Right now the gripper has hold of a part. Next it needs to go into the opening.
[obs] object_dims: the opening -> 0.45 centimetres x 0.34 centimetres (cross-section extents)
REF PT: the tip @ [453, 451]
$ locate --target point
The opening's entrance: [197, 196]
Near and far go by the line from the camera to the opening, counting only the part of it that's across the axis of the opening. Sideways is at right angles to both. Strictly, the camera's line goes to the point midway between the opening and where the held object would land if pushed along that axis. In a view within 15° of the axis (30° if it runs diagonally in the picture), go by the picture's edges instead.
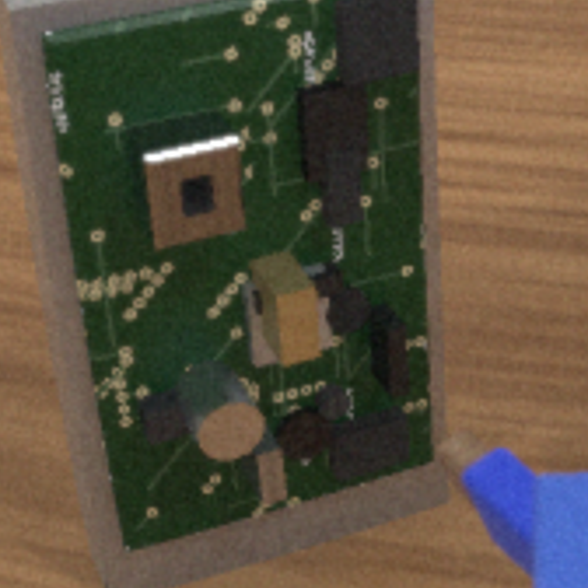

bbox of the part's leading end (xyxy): [435, 430, 471, 472]
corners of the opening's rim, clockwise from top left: [179, 180], [211, 173], [215, 211], [183, 218]
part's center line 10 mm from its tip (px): [528, 522]
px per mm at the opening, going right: 9.7
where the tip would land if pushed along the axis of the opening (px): [207, 134]

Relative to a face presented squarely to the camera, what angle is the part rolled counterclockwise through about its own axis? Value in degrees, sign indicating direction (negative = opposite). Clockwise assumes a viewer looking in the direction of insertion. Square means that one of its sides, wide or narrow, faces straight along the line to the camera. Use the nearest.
-14.8

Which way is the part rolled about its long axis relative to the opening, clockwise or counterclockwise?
counterclockwise

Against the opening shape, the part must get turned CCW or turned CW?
CW

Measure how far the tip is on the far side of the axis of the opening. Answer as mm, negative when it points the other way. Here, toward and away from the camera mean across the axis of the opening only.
-5

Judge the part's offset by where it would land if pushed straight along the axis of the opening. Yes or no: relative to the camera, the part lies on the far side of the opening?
No

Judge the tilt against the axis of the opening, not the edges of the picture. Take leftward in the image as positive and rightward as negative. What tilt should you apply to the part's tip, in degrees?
-4.8°

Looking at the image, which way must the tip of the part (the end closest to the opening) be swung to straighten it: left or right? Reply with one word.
right
